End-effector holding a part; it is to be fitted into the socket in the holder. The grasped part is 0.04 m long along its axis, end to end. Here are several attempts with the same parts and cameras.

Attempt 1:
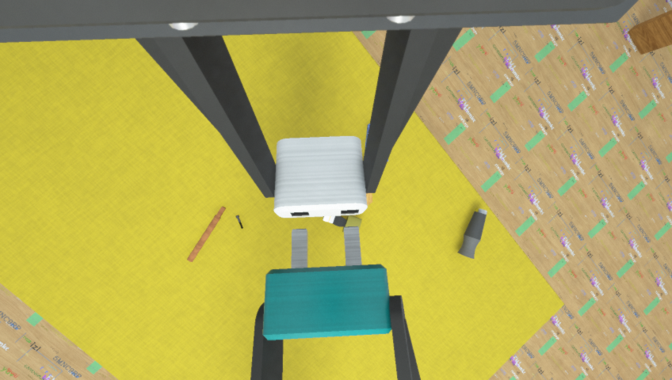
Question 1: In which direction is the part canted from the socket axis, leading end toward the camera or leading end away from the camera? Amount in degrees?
0°
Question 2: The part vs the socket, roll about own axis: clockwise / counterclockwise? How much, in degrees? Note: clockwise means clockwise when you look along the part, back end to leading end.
0°
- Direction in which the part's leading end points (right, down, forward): [-0.05, -0.92, 0.38]
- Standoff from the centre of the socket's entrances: 7 mm

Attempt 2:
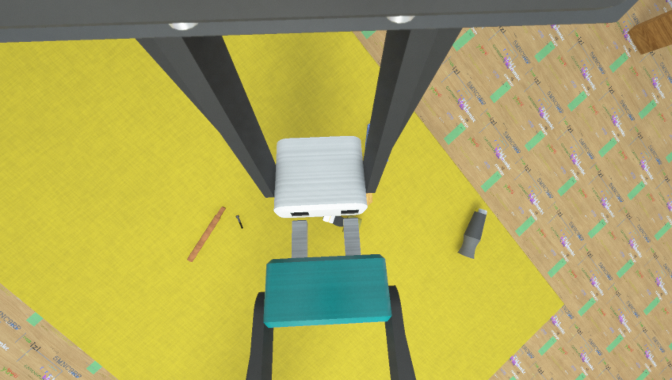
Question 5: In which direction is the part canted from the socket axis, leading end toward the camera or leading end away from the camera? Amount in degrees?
0°
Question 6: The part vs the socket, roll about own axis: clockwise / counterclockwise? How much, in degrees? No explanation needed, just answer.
0°
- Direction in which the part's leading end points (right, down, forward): [-0.05, -0.92, 0.38]
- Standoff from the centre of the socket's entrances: 3 mm

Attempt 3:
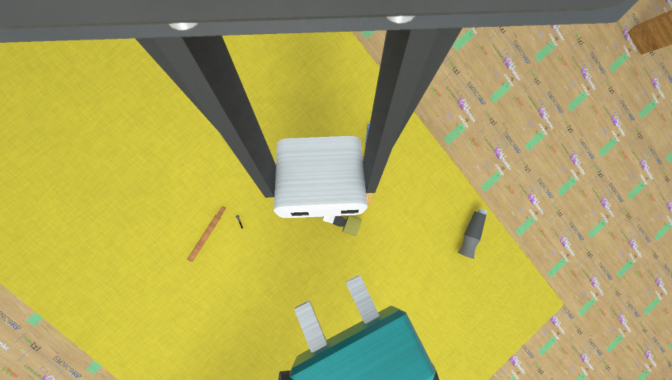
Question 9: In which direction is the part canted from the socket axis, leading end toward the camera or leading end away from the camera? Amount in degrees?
Toward, 4°
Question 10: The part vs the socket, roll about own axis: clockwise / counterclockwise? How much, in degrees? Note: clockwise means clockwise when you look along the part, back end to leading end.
Counterclockwise, 1°
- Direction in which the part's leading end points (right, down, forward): [-0.43, -0.86, 0.28]
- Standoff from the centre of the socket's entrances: 32 mm

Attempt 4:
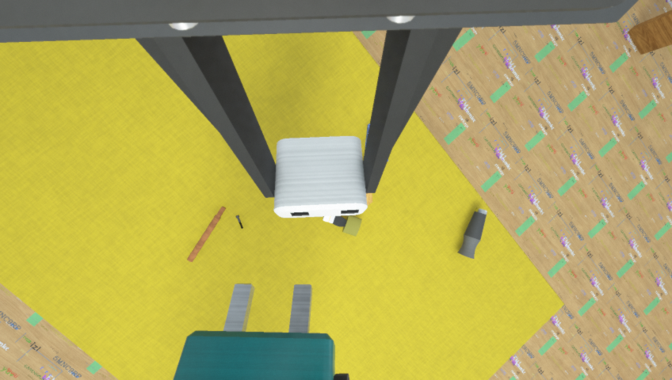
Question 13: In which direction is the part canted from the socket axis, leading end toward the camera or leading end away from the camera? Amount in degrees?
Away, 14°
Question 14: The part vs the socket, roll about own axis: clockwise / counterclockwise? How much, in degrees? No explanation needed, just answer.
Counterclockwise, 2°
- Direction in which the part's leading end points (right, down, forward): [0.02, -0.80, 0.60]
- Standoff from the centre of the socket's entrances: 29 mm

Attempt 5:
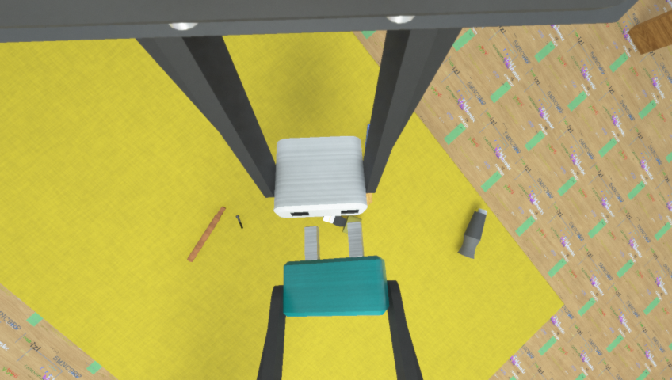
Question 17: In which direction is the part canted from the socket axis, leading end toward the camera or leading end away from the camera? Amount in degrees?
Toward, 5°
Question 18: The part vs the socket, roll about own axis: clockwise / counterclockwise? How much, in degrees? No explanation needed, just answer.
Counterclockwise, 16°
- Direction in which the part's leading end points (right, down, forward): [-0.05, -0.95, 0.31]
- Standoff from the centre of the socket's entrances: 1 mm

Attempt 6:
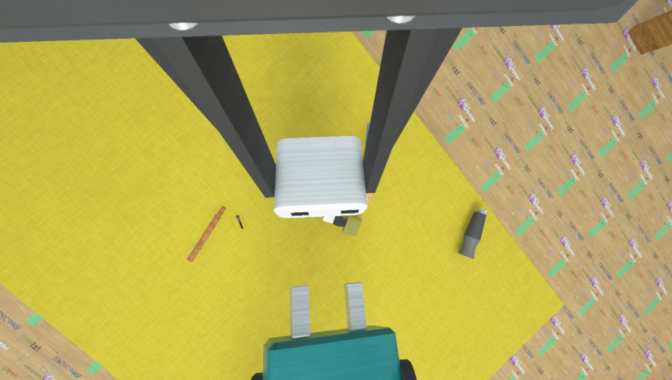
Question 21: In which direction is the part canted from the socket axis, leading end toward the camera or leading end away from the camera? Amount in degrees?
0°
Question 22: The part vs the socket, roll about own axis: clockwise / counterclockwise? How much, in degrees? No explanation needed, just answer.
Clockwise, 19°
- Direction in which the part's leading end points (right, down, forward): [-0.08, -0.92, 0.38]
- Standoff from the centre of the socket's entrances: 30 mm

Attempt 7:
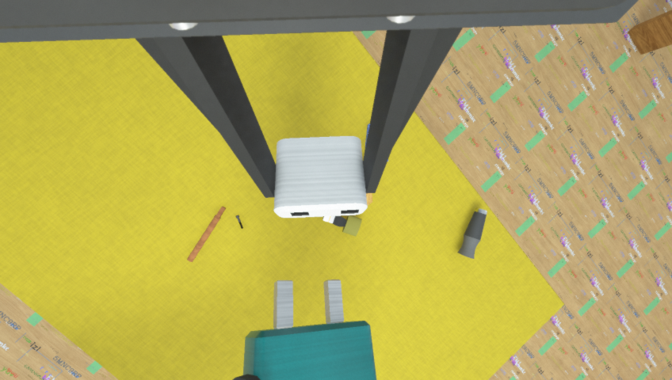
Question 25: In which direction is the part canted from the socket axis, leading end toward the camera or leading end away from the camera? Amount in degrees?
Away, 3°
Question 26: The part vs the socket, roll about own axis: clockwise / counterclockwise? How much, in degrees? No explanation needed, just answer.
Clockwise, 30°
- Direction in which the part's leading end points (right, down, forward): [-0.08, -0.90, 0.43]
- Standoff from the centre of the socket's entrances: 28 mm

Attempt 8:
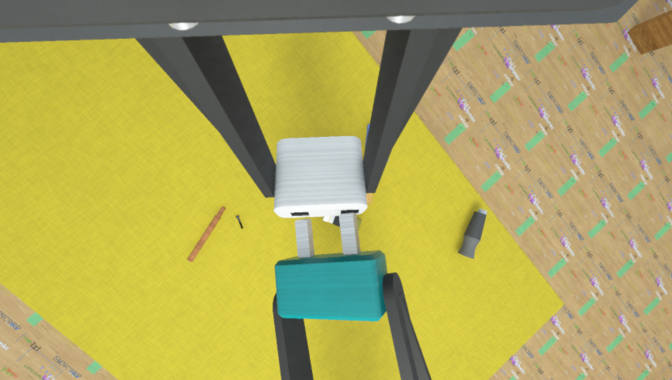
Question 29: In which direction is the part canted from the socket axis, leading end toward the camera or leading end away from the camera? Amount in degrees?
Toward, 14°
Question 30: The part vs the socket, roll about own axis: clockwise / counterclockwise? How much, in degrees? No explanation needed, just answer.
Counterclockwise, 26°
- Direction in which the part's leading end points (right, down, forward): [-0.11, -0.98, 0.15]
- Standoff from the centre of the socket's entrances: 2 mm
